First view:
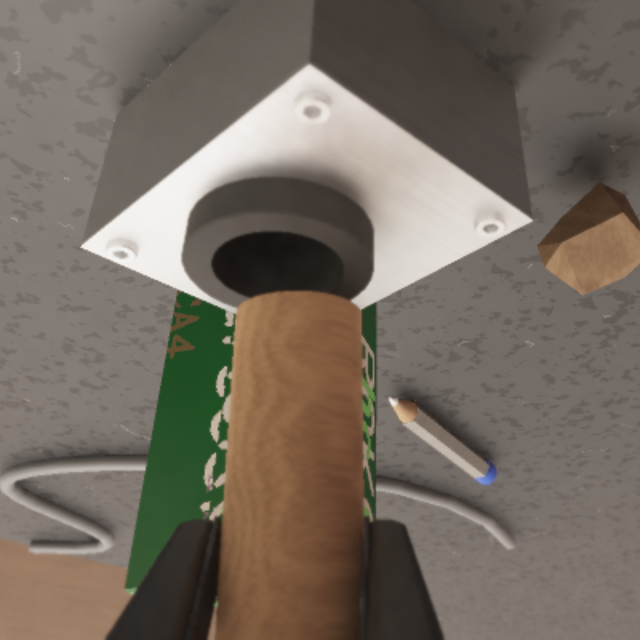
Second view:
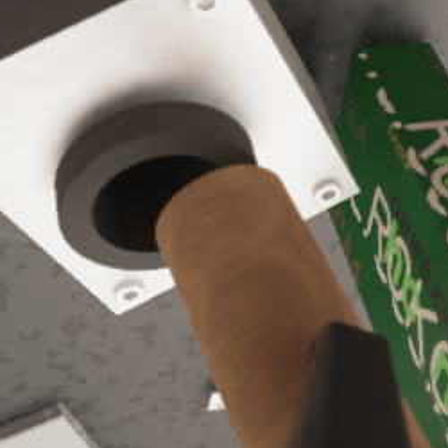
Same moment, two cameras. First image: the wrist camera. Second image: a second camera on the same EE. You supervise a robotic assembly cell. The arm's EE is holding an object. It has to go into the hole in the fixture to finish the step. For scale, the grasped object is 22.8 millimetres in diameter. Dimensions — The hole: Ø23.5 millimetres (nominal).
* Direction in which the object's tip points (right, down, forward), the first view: [-0.03, -0.88, 0.47]
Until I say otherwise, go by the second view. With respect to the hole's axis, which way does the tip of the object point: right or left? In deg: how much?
8° left
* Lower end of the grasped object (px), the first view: [299, 314]
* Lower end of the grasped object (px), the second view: [222, 214]
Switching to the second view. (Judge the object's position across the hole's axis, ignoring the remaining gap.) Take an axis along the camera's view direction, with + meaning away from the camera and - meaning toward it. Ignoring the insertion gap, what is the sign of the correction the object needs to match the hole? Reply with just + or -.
-
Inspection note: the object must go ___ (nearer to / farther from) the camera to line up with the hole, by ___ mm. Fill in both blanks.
Nearer to, 0.8 mm
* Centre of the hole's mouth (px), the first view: [278, 269]
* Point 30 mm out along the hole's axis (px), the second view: [194, 355]
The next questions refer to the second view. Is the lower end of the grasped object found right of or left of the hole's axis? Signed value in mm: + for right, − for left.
8.9
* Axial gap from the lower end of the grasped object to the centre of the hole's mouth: 4.5 mm
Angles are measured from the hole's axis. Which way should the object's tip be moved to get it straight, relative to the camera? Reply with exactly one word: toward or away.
away
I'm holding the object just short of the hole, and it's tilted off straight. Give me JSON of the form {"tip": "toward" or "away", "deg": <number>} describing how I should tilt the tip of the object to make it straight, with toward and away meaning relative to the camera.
{"tip": "away", "deg": 3}
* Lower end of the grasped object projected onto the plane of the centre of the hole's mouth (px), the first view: [300, 293]
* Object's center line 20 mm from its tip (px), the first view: [296, 425]
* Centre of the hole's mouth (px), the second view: [164, 205]
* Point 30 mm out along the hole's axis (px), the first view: [263, 432]
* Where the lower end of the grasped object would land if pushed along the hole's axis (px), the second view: [217, 194]
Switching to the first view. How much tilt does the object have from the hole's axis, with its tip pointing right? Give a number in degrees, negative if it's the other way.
-2
